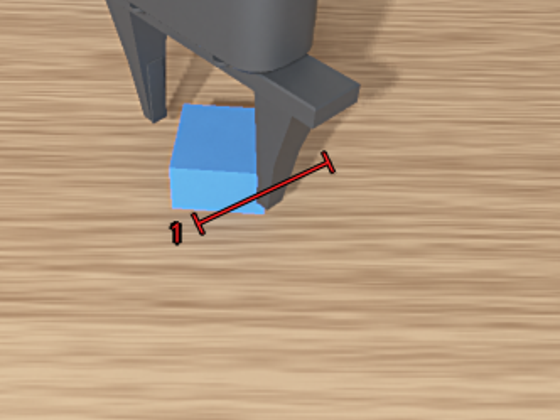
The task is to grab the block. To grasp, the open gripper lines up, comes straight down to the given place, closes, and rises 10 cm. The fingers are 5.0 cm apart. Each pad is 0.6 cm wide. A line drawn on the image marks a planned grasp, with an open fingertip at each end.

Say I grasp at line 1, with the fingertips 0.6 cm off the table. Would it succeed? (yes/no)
no
